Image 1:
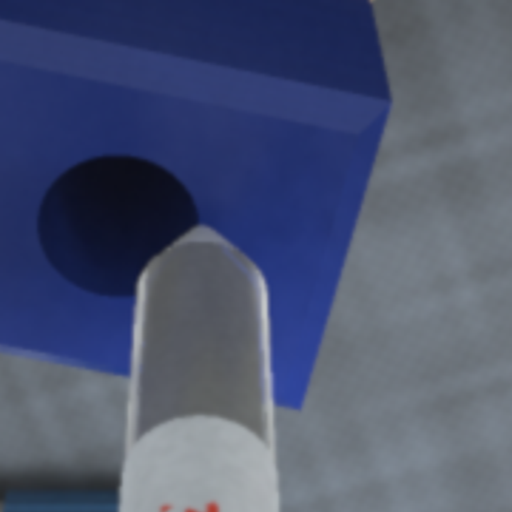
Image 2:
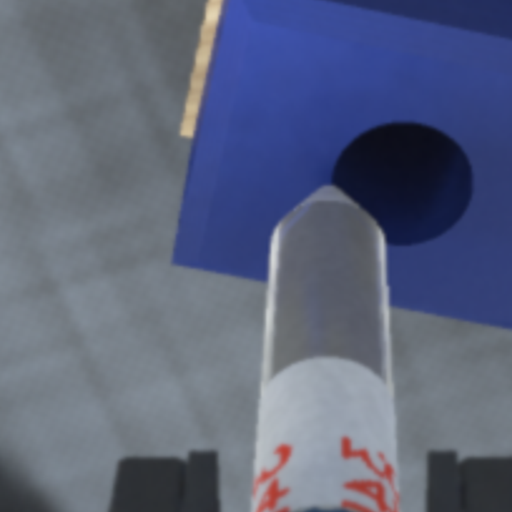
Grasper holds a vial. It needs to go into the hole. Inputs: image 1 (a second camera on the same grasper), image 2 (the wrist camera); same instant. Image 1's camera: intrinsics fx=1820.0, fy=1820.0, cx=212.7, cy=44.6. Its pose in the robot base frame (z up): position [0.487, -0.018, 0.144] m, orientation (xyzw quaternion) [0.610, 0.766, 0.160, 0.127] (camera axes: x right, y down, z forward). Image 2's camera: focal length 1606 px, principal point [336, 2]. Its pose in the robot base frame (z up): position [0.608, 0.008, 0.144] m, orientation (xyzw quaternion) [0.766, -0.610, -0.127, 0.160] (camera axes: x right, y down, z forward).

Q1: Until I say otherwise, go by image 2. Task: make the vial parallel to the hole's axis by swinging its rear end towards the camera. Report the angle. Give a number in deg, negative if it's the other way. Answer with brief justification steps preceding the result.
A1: If it were straight, the vial would be seen about 30° from end-on
It's seen about 30° from end-on
Its rear end leans 30 - 30 = 0°
=> 0

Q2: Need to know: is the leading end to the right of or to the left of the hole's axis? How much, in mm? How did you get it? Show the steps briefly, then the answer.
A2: Leading end at [328, 197], hole at [402, 184]
Gap along the axis ≈ 1.8 mm
Pushed straight in, it lands at [328, 185]
Its miss has a component of 73.7 px to the left
Scale that way ≈ 12.84 px/mm
Offset = 73.7 / 12.84 = 5.7 mm
=> Left, 5.7 mm
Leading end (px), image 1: [202, 239]
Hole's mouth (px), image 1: [118, 227]
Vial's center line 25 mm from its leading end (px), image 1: [200, 467]
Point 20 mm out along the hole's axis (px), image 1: [102, 396]
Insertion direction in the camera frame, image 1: [0.00, -0.40, 0.92]
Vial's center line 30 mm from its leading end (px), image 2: [326, 453]
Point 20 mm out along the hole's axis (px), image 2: [413, 336]
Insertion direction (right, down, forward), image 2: [0.00, -0.40, 0.92]
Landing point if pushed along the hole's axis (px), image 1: [202, 226]

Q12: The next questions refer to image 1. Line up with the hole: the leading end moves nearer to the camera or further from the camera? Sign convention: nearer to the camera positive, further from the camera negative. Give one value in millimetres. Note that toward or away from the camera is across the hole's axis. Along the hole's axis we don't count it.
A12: -0.4
